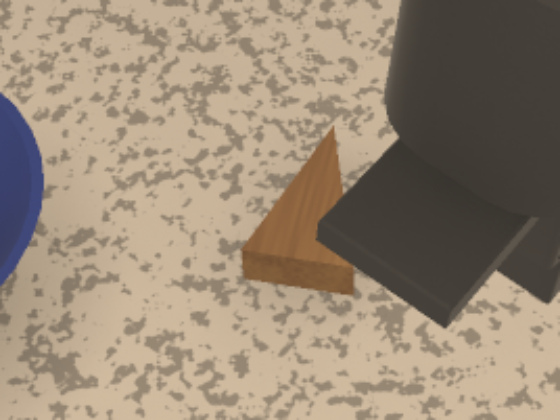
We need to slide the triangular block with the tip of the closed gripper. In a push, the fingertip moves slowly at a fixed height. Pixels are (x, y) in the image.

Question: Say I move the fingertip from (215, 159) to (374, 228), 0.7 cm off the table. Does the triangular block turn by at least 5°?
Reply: Yes

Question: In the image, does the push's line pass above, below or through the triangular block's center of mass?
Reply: Above it

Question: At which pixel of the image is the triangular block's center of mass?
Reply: (310, 226)

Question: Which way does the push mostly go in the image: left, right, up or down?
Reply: right
